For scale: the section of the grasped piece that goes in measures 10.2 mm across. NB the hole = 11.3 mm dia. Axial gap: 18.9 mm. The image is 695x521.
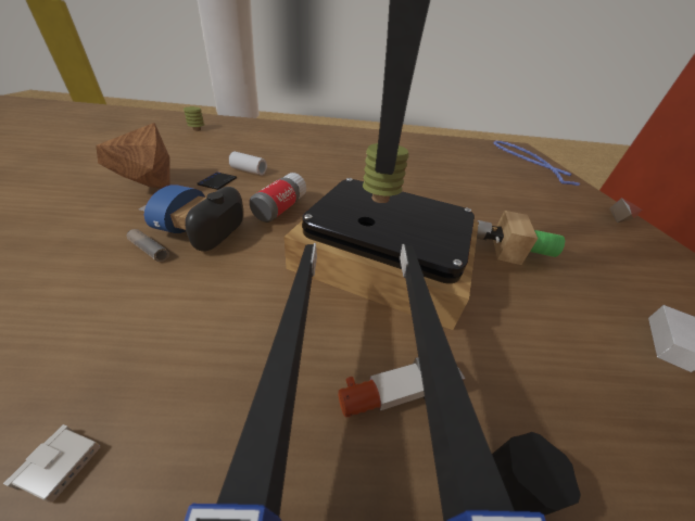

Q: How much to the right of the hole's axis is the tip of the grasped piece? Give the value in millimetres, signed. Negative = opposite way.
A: 6.4
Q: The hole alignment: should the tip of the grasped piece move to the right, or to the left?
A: Left
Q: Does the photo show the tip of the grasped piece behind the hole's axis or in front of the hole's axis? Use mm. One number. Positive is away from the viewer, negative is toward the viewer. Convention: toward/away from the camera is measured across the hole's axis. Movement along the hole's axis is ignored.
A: -4.6
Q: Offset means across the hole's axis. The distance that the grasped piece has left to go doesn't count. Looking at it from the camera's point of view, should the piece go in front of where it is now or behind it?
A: behind
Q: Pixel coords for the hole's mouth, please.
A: x=366, y=221
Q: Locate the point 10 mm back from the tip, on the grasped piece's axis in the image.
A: x=383, y=183
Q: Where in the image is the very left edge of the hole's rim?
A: x=357, y=220
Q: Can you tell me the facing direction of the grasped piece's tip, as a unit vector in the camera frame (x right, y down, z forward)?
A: [-0.07, 0.79, 0.61]
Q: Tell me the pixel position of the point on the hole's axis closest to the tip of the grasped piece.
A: x=370, y=194
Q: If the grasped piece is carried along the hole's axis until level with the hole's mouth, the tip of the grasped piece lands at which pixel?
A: x=375, y=226
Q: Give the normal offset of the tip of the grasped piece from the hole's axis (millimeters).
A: 7.9
